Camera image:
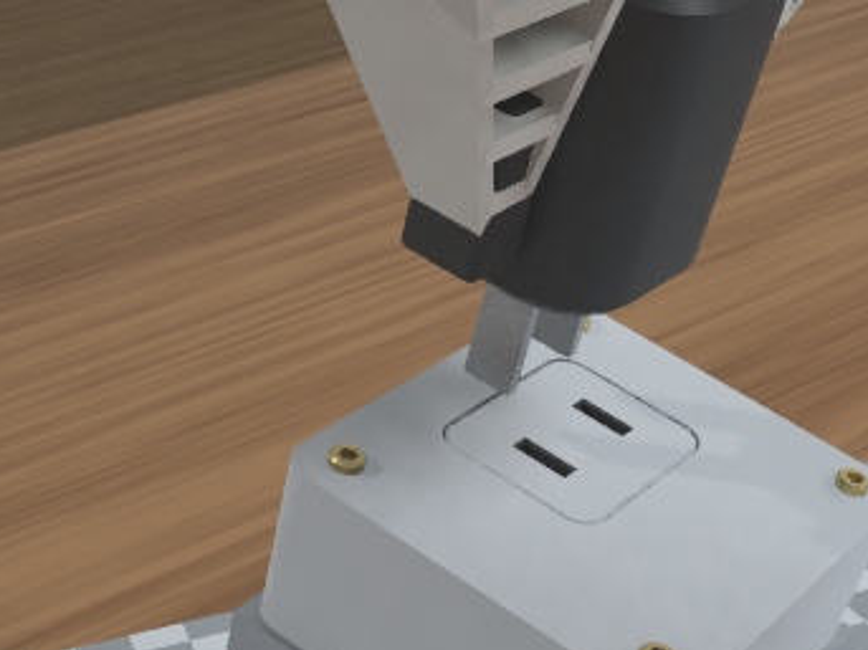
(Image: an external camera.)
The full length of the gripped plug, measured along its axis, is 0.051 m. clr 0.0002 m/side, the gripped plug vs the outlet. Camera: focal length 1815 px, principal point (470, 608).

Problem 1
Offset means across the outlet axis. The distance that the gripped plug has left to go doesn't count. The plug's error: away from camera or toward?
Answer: Away from the camera.

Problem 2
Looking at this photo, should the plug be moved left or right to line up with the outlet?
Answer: It should be moved right.
